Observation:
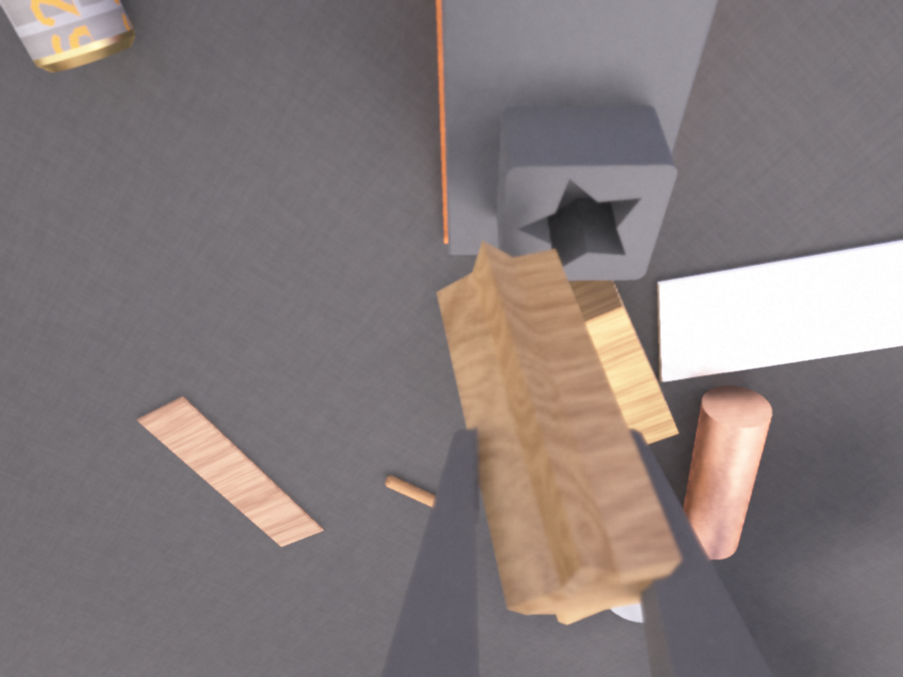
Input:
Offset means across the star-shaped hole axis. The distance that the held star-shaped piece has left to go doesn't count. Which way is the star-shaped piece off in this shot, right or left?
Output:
It's off to the left.
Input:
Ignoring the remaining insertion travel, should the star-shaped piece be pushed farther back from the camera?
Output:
No.
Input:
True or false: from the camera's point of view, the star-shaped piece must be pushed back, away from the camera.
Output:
False
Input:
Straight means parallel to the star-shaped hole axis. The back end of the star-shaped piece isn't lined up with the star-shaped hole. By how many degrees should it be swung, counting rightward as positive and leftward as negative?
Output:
-10°
